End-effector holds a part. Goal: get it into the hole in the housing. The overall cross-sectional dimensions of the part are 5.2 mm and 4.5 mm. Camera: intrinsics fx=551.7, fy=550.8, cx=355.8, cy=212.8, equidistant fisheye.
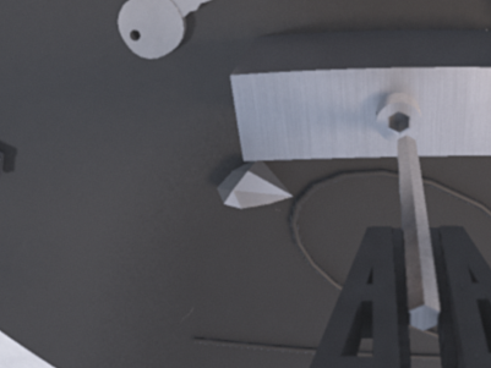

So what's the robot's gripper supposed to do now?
Tilt the part's tail end 4° away from the viewer, pivoting on its tip. Shift the part 1.2 mm to the left and 2.6 mm toward the viewer. Then slide it straight in.
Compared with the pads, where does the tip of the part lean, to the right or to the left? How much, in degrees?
1° right
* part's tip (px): [406, 144]
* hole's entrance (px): [399, 123]
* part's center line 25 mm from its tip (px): [411, 193]
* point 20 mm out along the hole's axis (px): [402, 161]
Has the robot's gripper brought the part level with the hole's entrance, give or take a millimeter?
no
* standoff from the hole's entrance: 7.0 mm
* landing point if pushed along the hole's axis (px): [404, 131]
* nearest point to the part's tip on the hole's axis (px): [400, 135]
